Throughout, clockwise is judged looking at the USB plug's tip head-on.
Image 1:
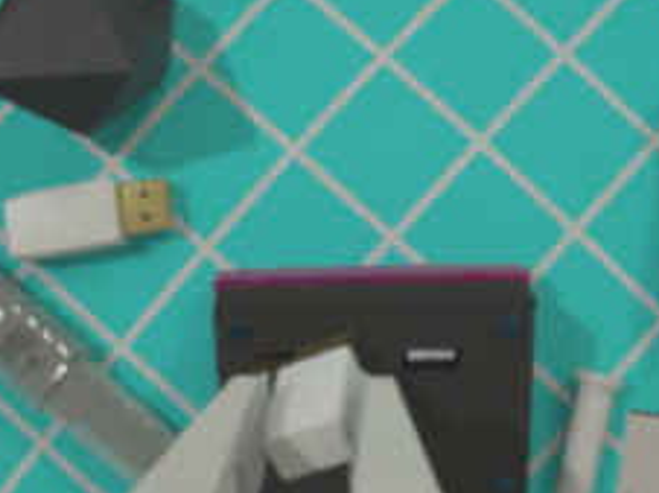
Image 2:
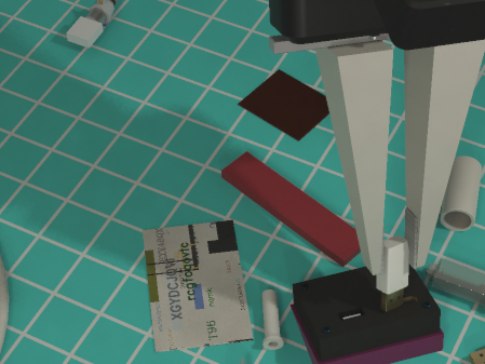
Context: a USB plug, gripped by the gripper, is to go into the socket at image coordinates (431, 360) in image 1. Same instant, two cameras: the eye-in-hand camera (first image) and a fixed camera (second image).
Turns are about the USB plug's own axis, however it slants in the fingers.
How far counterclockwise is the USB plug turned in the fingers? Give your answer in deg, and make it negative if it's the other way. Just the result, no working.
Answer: -21

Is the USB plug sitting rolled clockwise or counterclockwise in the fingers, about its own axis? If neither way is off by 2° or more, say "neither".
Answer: Clockwise
